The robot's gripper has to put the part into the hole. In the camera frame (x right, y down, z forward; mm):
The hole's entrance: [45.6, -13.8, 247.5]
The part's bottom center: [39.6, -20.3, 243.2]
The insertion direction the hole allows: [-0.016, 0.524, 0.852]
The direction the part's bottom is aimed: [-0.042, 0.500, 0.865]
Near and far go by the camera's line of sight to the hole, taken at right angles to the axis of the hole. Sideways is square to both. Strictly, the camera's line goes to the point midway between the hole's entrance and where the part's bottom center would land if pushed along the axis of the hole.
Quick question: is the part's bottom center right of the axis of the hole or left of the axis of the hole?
left
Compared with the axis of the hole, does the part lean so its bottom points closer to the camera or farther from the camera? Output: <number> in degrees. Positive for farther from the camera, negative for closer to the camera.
1
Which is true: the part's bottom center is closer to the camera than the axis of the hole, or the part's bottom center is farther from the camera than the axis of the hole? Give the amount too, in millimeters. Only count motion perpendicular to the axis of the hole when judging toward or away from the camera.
farther, 1.3 mm
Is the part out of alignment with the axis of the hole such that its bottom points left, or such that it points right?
left
